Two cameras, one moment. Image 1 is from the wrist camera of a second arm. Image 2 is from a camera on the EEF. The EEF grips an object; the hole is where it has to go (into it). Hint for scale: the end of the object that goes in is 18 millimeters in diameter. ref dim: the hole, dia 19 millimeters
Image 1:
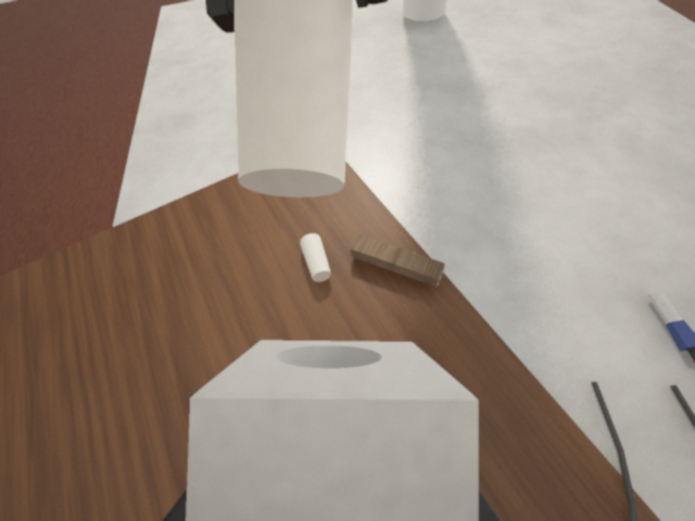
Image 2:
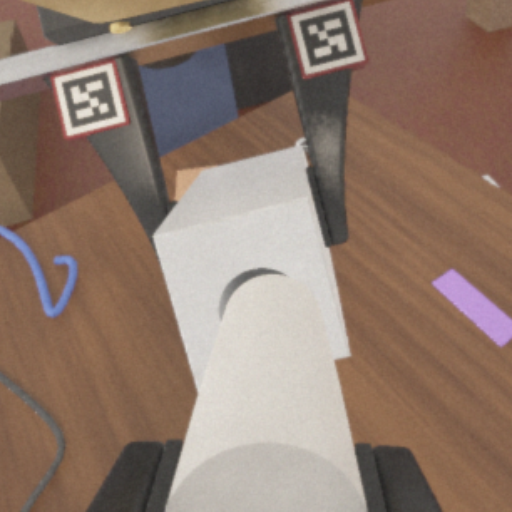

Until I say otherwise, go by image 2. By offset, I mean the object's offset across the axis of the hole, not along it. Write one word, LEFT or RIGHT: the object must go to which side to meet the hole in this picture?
LEFT

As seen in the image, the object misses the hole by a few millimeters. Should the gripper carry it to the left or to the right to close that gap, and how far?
To the left, 2 mm

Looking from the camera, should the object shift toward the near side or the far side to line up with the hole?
Far side

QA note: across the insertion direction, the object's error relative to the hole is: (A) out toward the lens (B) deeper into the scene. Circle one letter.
A

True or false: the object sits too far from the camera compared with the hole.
False
